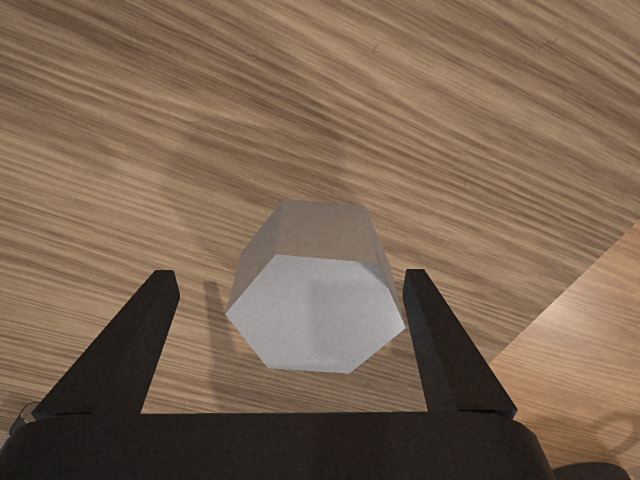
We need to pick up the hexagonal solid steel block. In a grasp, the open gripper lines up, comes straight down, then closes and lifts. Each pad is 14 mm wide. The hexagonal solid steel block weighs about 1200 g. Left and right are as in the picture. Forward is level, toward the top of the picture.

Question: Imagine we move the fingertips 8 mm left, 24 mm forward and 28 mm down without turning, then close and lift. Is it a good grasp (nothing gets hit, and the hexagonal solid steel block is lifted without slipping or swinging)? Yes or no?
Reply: No

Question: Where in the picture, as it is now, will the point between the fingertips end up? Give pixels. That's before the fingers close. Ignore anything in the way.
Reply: (272, 193)

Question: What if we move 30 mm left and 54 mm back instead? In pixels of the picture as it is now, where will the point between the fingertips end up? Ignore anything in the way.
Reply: (231, 369)

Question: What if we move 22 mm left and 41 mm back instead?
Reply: (245, 352)

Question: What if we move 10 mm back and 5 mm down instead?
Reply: (292, 292)

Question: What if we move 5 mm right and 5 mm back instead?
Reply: (303, 291)

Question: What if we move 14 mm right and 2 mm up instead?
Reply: (326, 286)

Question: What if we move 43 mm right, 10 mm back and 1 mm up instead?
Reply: (397, 303)

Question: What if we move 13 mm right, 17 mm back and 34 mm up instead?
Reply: (324, 383)

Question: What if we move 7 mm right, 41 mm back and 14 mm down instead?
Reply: (309, 328)
